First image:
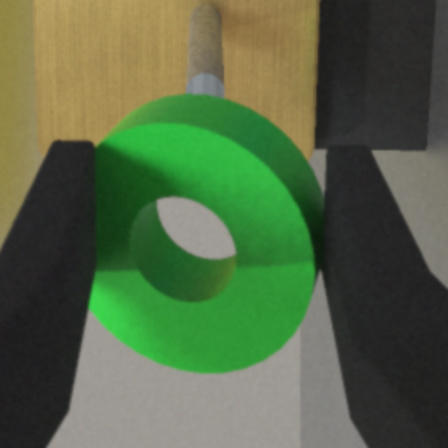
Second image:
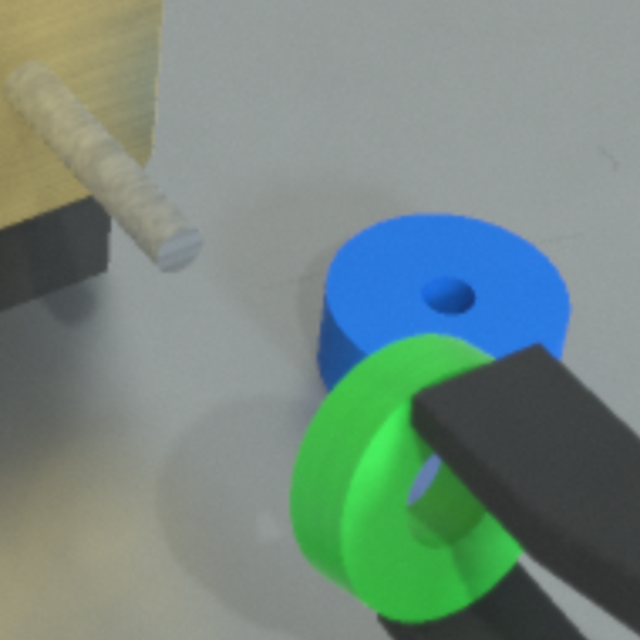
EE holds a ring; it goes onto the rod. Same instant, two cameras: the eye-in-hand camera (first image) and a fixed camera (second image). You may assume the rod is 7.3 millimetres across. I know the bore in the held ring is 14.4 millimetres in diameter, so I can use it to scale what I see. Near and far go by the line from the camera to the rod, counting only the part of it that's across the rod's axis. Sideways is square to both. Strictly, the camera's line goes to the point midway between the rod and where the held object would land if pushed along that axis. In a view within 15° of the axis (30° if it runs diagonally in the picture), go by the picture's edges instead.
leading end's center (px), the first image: [205, 210]
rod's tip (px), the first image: [205, 91]
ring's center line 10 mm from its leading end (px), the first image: [183, 247]
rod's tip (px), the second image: [179, 251]
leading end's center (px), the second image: [398, 461]
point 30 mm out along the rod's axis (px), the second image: [307, 391]
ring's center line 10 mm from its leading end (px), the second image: [448, 492]
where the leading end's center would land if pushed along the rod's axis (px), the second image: [199, 244]
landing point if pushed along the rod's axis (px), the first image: [206, 76]

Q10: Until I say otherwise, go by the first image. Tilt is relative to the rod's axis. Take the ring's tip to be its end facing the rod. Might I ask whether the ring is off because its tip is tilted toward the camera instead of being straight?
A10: No

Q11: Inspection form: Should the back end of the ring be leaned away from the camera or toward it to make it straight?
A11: The back end should be leaned 2.9° away from the camera.

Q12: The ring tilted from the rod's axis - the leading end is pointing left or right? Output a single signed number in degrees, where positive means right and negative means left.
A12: 16.7

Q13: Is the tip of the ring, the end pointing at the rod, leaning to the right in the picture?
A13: Yes

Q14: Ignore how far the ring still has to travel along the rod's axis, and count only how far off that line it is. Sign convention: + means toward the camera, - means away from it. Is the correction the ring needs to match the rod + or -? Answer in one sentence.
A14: The correction is -.

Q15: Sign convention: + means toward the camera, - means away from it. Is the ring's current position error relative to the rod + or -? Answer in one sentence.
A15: The error is +.

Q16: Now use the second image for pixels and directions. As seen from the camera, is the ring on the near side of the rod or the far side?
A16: far

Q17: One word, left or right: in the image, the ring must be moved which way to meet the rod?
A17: left

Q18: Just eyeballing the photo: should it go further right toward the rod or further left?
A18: It should go further left.
